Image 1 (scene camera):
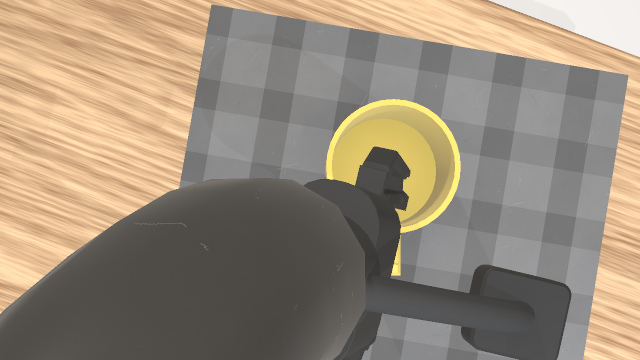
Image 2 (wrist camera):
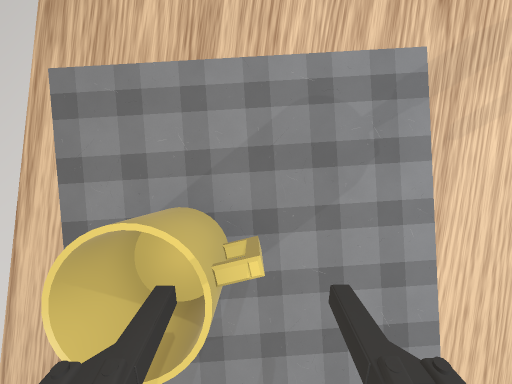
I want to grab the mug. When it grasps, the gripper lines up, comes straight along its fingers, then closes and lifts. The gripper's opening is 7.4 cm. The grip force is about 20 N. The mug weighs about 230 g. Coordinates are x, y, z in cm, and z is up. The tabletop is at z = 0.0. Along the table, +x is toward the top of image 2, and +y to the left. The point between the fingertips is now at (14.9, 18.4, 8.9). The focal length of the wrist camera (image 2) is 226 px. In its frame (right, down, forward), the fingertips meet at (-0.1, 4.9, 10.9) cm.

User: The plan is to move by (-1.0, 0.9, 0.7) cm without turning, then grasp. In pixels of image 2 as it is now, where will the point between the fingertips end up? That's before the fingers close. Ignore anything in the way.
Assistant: (232, 322)

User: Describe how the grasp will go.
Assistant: The fingers miss it, and close on air.

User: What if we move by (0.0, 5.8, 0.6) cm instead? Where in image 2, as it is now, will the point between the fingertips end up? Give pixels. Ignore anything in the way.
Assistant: (125, 301)

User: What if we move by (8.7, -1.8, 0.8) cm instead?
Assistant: (294, 107)

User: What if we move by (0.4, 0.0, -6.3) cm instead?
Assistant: (253, 249)

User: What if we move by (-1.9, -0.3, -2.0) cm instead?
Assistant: (257, 310)
